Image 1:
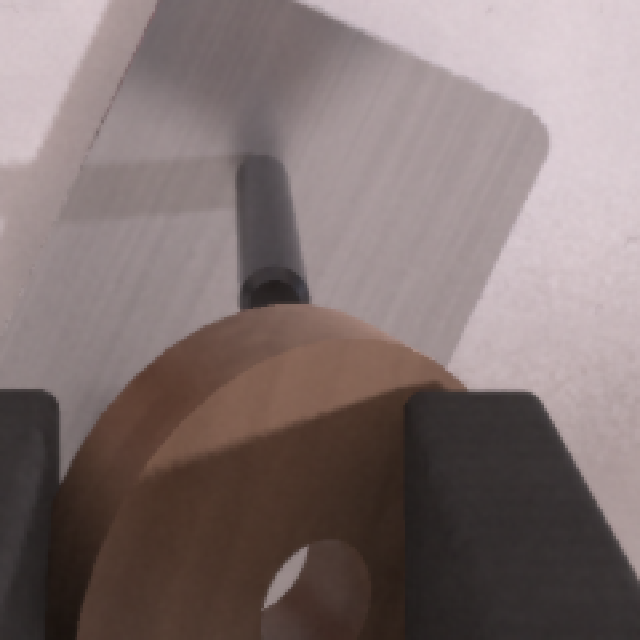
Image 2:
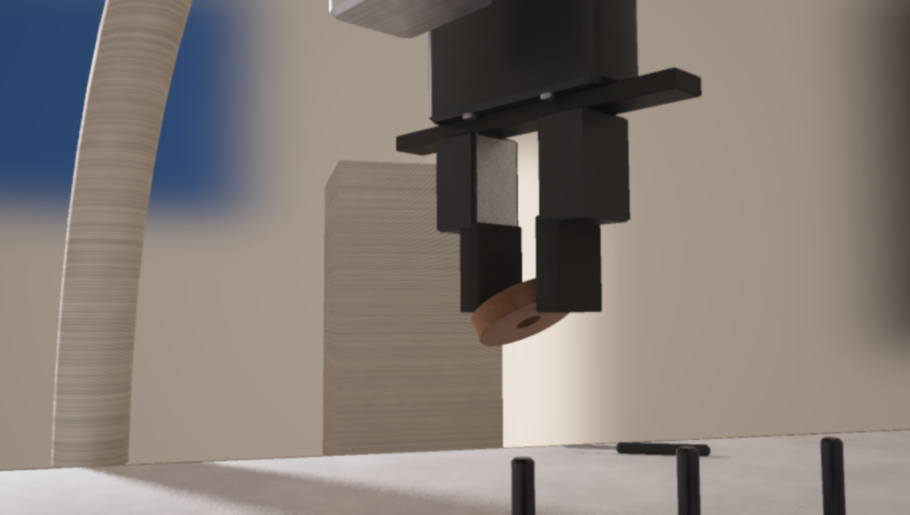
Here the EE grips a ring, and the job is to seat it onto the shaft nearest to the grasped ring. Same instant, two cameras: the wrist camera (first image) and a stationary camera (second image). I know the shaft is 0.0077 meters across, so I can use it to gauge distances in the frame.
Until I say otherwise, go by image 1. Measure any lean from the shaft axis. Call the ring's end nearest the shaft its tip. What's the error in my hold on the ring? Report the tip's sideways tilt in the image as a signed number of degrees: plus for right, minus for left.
-29°

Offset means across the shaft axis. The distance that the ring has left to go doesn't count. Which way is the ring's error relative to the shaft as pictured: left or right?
Left

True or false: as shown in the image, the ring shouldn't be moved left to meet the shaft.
True
